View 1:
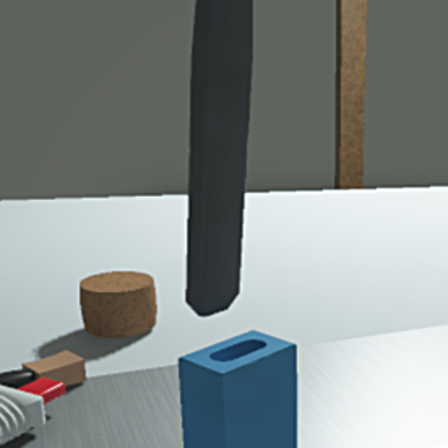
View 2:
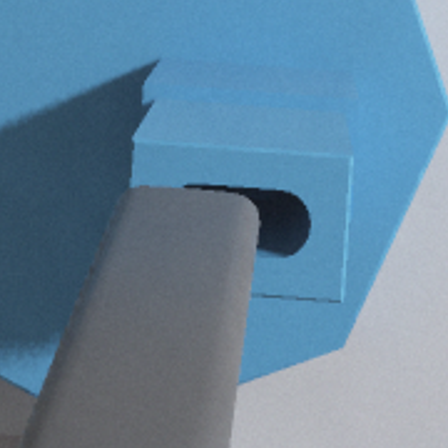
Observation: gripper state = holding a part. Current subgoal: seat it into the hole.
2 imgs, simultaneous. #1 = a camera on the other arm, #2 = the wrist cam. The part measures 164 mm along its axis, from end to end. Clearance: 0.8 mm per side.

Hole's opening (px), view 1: (238, 350)
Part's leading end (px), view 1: (212, 310)
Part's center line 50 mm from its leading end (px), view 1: (220, 113)
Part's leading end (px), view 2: (190, 205)
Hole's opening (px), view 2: (236, 220)
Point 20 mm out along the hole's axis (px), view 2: (230, 260)
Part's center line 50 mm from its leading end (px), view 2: (134, 413)
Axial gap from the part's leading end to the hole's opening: 11.5 mm
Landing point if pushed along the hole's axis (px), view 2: (196, 186)
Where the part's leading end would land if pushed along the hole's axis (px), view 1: (214, 352)

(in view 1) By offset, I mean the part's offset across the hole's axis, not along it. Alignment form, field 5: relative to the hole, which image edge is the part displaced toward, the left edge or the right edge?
Left edge

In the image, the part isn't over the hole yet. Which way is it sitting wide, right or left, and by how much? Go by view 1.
Left, 6.2 mm

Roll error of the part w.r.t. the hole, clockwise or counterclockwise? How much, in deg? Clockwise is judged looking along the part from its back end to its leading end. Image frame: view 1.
0°

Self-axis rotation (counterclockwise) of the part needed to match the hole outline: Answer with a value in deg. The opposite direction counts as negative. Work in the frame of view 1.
0

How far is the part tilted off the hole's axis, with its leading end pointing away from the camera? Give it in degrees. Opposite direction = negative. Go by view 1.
+6

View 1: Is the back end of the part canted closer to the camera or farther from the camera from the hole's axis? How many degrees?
Closer, 6°

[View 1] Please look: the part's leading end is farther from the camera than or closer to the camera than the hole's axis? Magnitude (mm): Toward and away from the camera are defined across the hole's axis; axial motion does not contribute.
Closer, 0.8 mm

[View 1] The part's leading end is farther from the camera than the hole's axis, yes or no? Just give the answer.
No

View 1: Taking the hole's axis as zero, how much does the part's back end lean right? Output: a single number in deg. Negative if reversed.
+5

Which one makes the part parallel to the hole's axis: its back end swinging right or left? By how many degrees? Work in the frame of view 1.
Left, 5°

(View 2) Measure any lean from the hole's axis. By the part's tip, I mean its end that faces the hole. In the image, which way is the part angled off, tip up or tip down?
Tip up

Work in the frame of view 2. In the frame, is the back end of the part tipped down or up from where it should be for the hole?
down
